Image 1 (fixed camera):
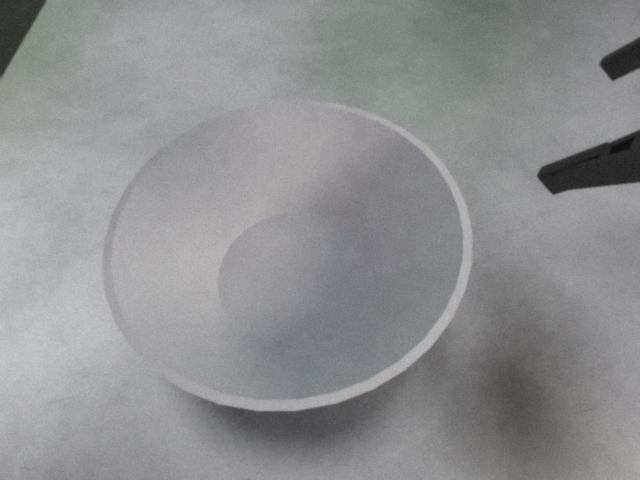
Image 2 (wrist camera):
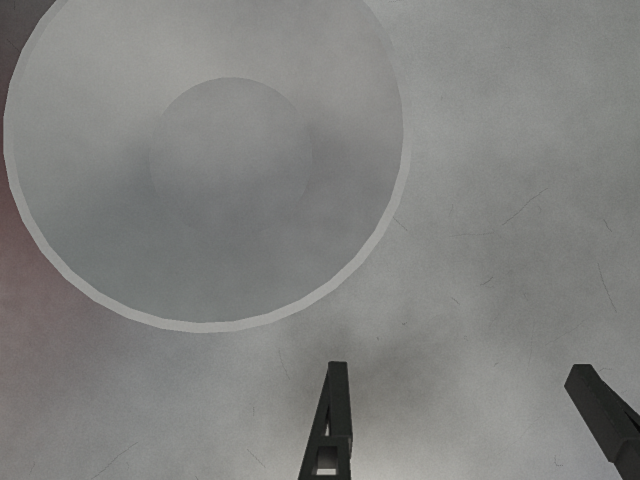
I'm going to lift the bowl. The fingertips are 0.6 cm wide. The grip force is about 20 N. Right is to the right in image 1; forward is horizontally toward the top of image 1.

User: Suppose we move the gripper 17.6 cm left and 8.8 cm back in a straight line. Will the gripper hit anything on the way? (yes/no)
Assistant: no
